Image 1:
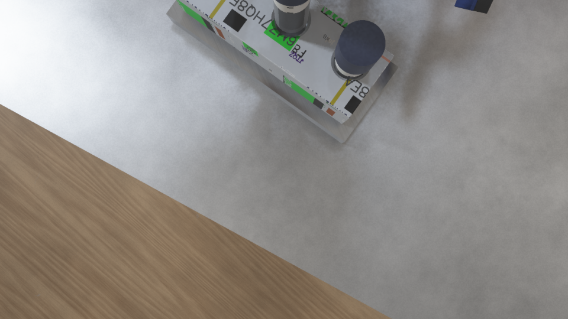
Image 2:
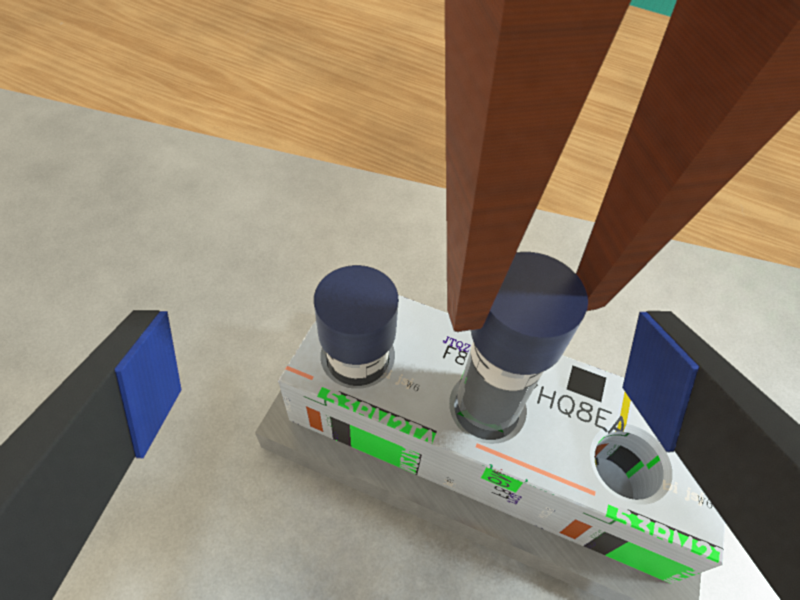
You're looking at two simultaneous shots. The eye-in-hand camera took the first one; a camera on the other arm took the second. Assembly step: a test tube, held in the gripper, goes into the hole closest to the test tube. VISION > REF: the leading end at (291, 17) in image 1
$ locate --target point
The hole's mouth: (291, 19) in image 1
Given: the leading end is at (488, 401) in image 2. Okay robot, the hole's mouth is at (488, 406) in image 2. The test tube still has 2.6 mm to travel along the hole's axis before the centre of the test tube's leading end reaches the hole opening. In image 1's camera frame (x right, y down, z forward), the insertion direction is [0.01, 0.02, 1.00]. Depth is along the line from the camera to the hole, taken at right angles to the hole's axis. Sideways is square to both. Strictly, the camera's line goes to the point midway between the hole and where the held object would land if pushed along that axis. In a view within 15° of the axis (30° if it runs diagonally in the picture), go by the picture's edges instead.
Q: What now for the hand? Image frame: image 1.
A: It's lined up and straight, so push it straight in.
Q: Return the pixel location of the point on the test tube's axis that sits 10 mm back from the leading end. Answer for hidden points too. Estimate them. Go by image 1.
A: (291, 8)
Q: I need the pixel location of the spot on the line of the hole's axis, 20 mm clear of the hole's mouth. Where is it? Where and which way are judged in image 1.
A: (291, 1)
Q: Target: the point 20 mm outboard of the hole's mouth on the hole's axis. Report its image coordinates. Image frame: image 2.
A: (502, 371)
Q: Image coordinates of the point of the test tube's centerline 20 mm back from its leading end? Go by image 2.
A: (503, 365)
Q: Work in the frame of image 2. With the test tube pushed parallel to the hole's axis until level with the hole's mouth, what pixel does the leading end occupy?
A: (487, 405)
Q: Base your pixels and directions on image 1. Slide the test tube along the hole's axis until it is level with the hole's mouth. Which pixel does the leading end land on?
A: (291, 19)
